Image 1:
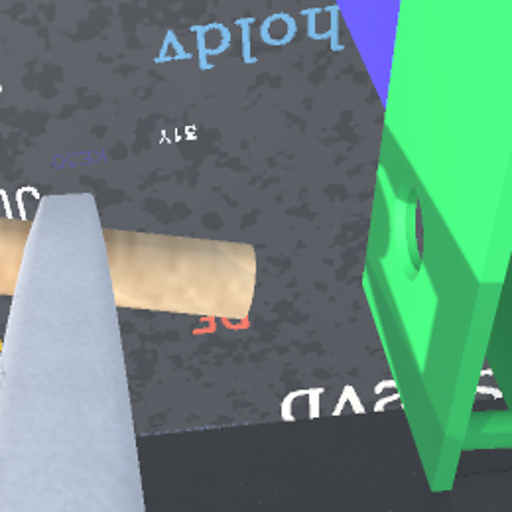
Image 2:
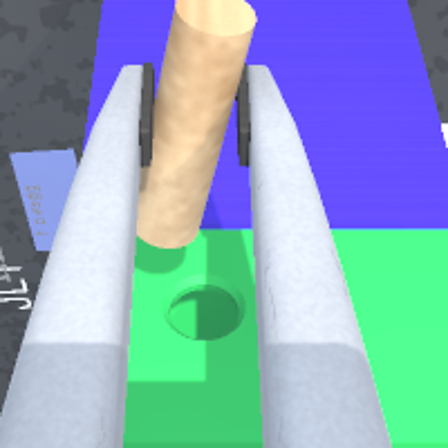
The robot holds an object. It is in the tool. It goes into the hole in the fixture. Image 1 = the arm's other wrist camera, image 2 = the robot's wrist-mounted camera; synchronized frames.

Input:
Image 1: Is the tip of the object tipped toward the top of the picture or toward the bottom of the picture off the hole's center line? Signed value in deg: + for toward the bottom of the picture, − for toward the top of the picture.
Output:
9

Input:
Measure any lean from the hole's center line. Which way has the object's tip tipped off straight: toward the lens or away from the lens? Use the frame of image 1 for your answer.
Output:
Away from the lens, by 6°.

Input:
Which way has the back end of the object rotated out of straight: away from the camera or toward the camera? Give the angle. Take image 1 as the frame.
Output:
Toward the camera, 6°

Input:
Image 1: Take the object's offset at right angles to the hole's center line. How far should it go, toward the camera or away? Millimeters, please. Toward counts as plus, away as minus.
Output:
+2.3 mm

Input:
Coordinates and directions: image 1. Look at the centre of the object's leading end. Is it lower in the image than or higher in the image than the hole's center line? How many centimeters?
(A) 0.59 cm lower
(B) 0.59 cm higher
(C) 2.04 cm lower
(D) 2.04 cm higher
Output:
A

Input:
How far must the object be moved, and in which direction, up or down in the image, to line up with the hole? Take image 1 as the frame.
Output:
5.9 mm up

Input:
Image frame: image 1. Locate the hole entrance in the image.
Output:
(408, 230)

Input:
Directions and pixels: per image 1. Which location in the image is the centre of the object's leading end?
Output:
(246, 281)

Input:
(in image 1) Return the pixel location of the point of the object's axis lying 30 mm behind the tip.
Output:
(35, 259)

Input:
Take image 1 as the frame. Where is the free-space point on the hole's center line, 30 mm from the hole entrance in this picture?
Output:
(191, 242)

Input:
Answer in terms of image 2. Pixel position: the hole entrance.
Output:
(203, 306)

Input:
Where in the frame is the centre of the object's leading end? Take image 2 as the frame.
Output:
(164, 222)

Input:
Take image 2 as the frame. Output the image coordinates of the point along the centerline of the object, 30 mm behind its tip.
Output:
(202, 66)

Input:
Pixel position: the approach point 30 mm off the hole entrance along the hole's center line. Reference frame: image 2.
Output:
(204, 176)

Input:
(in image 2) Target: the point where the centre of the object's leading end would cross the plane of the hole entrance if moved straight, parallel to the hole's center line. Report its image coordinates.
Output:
(167, 316)

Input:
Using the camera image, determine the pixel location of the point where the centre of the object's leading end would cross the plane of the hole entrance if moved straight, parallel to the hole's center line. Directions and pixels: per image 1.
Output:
(406, 272)
